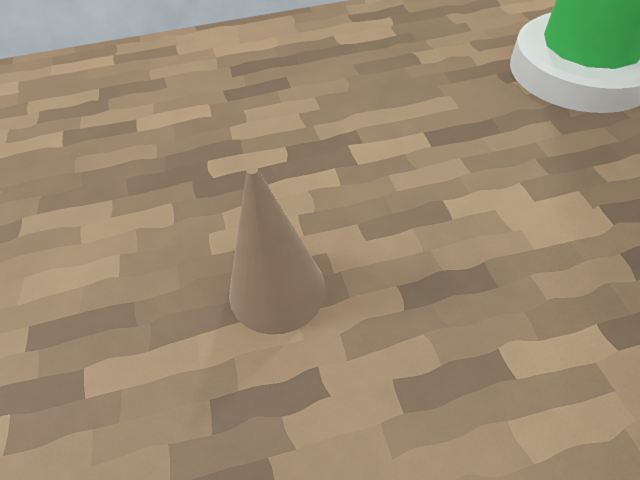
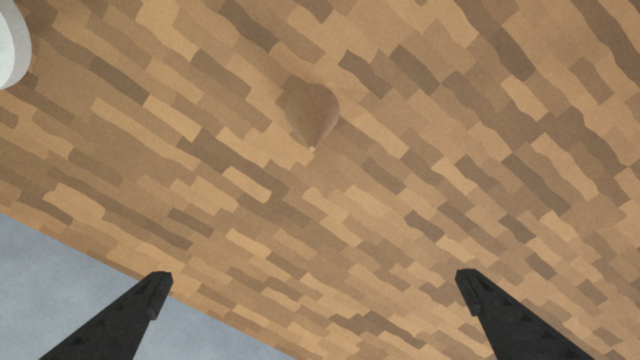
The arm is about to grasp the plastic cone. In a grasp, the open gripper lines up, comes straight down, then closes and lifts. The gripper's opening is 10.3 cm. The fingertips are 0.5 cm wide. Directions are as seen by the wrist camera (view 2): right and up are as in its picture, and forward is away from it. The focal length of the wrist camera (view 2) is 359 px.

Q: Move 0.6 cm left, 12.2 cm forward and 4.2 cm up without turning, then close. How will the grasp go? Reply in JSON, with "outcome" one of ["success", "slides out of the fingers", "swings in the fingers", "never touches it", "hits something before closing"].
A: {"outcome": "never touches it"}

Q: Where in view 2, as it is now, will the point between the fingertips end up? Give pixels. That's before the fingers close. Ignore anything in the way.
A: (308, 169)

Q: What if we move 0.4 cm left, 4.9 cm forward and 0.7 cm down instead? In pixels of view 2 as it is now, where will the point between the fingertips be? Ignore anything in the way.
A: (309, 263)

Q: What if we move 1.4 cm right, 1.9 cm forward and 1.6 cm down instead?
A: (349, 301)
